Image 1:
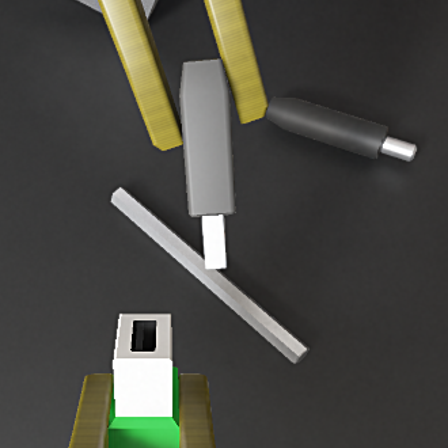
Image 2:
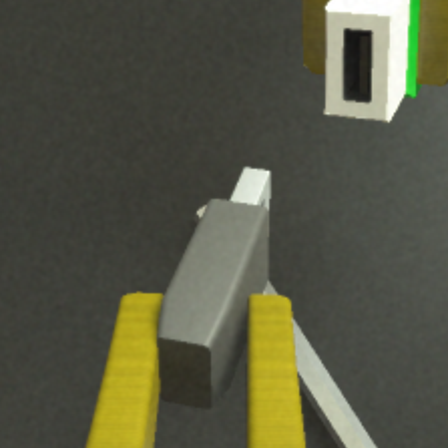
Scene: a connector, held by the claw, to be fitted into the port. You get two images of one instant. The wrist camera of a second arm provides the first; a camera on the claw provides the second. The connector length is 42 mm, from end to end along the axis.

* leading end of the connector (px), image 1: [216, 260]
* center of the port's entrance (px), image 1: [144, 335]
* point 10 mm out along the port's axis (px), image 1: [143, 289]
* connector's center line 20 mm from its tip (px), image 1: [210, 170]
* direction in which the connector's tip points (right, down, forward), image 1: [0.09, 0.93, 0.36]
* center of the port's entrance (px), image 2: [357, 66]
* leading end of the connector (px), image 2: [257, 197]
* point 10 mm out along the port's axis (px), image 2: [341, 89]
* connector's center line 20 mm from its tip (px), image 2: [226, 272]
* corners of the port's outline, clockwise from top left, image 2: [343, 28], [373, 30], [371, 103], [342, 100]
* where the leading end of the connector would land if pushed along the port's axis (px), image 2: [267, 182]
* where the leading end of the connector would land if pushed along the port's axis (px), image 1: [215, 284]
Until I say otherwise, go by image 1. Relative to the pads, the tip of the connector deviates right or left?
left
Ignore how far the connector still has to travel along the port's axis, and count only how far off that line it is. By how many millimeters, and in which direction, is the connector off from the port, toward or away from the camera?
23 mm away from the camera
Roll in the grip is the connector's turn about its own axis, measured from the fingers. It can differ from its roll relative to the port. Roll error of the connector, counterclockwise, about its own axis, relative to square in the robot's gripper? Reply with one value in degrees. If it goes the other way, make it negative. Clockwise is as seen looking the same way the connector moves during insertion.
1
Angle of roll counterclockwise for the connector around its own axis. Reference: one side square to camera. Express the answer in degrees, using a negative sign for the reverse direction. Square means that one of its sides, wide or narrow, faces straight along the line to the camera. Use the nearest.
-2
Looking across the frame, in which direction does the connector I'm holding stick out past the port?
To the right.
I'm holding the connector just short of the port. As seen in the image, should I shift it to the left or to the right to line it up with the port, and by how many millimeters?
To the left, 15 mm
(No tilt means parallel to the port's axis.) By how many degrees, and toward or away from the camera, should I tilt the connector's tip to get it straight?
7 degrees, away from the camera.
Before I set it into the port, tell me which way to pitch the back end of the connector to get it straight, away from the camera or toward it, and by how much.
Toward the camera by 7°
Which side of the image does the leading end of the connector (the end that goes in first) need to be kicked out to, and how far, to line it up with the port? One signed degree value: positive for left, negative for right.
5°
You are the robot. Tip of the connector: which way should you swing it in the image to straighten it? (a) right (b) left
b
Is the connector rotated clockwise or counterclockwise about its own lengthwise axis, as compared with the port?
clockwise
